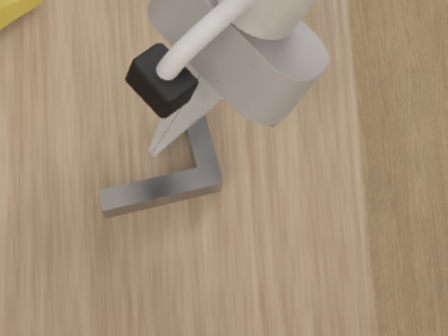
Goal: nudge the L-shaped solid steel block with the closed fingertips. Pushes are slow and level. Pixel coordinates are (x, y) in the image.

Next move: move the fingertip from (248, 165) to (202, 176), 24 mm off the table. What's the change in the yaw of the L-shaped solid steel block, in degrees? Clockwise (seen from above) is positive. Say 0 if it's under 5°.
8

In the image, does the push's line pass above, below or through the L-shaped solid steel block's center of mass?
Below it

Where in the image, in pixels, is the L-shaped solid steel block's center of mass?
(175, 166)

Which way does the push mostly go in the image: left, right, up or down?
left
